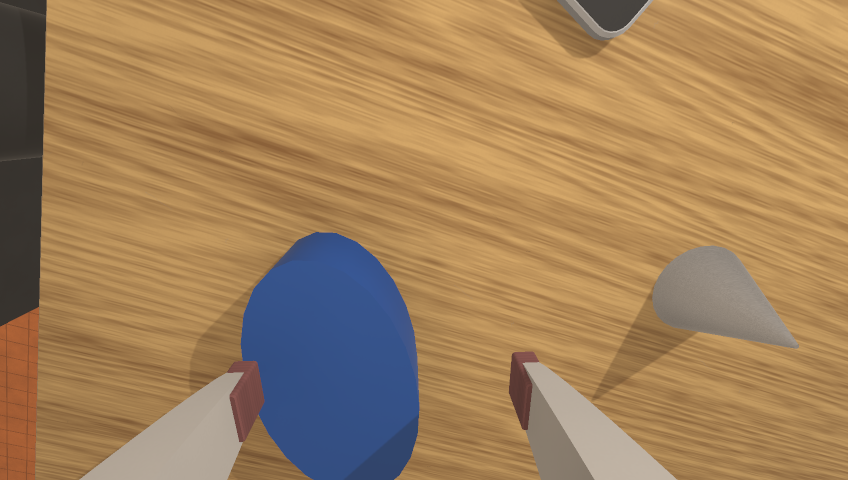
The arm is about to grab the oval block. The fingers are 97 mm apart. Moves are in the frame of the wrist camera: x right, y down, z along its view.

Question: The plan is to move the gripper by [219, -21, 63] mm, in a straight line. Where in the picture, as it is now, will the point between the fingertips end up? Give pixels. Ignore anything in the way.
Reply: [785, 298]

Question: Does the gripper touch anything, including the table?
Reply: Yes.

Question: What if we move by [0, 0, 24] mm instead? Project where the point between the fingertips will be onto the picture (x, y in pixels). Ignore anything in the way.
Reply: [392, 357]

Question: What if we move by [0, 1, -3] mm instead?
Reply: [386, 382]

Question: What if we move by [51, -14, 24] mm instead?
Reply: [503, 327]

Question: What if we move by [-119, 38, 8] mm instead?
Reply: [101, 462]

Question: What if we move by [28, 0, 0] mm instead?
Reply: [458, 377]

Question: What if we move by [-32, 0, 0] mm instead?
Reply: [304, 377]

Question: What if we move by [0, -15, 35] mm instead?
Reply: [393, 319]
